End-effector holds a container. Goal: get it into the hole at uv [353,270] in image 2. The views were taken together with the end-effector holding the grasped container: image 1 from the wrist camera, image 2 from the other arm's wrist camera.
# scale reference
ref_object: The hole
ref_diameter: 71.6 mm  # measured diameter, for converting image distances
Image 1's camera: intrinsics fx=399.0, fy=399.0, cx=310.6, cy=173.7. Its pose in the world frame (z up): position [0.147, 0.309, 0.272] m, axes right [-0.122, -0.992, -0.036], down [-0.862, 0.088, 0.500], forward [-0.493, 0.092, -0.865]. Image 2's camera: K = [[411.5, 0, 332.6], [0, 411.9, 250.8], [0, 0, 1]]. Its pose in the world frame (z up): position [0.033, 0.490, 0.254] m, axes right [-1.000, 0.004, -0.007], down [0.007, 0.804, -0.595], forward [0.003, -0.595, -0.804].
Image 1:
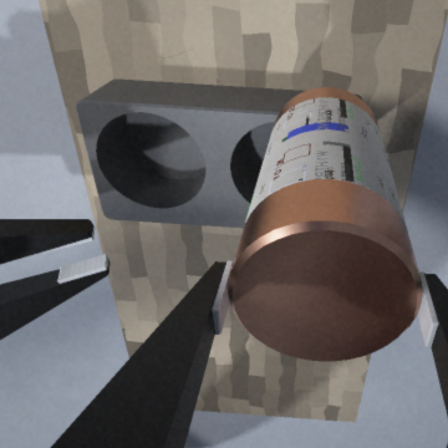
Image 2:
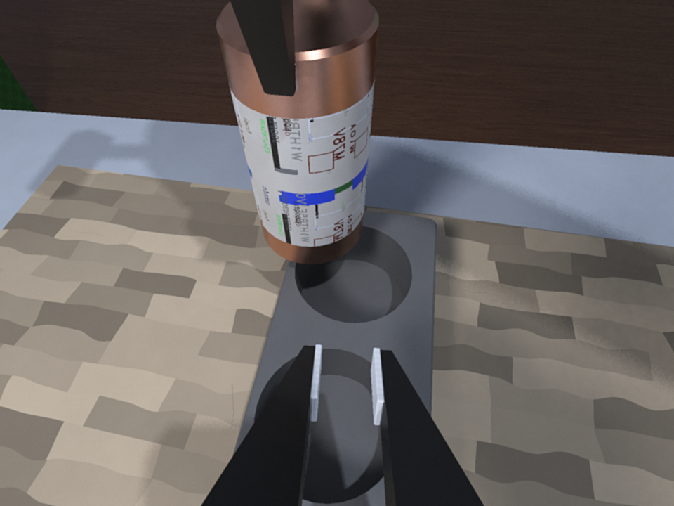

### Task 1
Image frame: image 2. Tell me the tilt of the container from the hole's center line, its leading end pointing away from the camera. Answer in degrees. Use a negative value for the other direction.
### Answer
0.0

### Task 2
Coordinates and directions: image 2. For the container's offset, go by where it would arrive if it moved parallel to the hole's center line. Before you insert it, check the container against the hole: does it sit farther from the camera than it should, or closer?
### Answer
Farther

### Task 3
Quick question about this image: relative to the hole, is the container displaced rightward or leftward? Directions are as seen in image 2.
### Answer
It's displaced leftward.

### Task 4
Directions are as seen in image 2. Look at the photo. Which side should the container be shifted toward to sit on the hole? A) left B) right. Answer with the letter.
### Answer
B
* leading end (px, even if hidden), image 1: (325, 137)
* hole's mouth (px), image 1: (284, 171)
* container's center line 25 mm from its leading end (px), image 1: (325, 156)
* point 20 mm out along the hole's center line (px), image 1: (281, 188)
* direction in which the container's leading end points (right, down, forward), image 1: [0.04, -0.50, 0.87]
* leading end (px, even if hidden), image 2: (312, 224)
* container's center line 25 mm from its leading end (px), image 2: (310, 197)
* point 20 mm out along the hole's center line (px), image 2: (354, 250)
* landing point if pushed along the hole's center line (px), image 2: (313, 232)
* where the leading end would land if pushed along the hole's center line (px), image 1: (325, 132)
